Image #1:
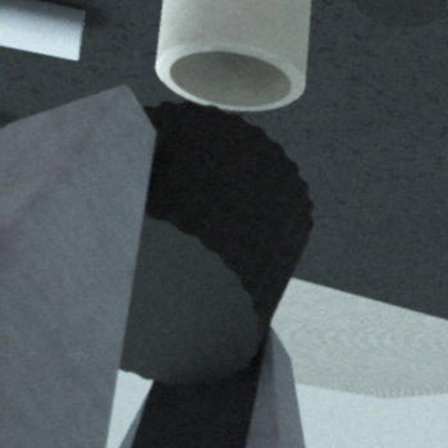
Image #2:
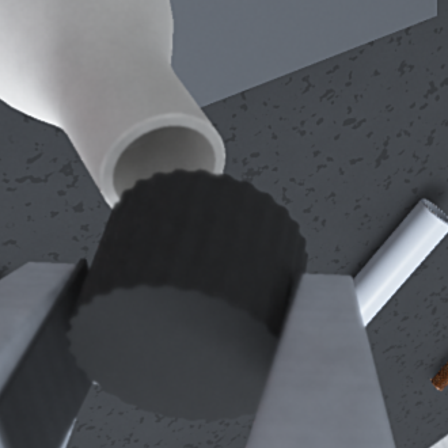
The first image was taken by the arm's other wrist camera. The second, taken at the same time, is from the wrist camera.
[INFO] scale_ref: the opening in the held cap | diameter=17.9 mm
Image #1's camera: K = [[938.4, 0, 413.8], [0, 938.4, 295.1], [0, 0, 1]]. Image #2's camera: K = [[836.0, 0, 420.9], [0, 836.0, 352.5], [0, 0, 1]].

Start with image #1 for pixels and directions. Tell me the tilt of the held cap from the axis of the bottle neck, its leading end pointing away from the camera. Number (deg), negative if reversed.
30

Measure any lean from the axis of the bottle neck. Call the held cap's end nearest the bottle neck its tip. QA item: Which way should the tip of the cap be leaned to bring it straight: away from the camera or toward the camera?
The tip should be leaned 30° toward the camera.
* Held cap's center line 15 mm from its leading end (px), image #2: (185, 340)
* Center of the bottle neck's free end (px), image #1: (231, 80)
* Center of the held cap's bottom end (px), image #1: (210, 194)
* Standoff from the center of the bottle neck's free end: 13.5 mm
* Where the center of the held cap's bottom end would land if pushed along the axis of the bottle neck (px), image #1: (221, 82)
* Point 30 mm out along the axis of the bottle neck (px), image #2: (271, 332)

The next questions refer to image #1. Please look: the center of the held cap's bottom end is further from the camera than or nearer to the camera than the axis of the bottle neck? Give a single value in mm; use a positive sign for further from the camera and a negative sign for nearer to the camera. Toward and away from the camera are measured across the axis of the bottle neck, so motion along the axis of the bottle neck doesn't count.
0.7
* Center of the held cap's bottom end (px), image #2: (210, 246)
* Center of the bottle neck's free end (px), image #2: (165, 171)
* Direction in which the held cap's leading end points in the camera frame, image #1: [0.21, -0.67, 0.71]
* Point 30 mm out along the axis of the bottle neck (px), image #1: (207, 340)
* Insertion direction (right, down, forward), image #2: [-0.54, -0.70, 0.47]
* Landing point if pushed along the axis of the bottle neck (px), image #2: (166, 179)
